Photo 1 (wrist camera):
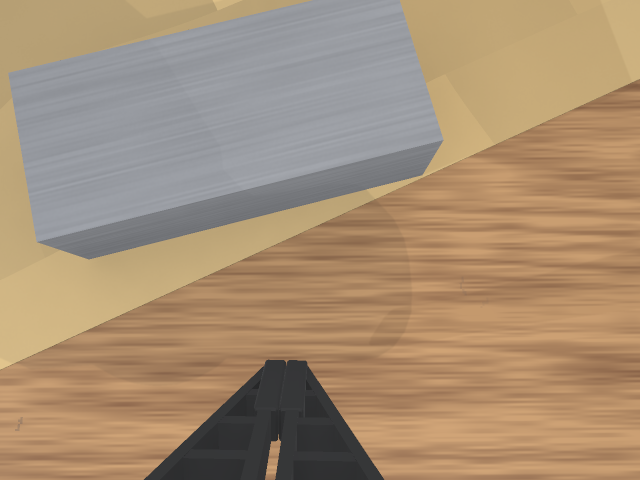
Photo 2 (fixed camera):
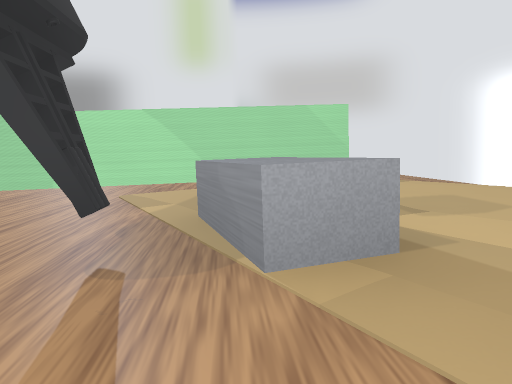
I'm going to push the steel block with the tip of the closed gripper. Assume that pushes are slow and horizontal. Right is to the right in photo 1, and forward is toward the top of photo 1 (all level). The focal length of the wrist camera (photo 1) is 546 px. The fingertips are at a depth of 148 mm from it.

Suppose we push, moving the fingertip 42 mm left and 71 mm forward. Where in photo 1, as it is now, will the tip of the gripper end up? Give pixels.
[148, 125]

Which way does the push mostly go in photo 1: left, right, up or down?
up

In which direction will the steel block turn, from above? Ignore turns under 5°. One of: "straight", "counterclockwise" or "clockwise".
clockwise

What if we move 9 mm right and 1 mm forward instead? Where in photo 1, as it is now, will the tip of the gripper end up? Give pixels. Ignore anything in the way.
[320, 369]

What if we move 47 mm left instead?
[115, 375]

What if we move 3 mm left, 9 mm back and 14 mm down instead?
[280, 400]
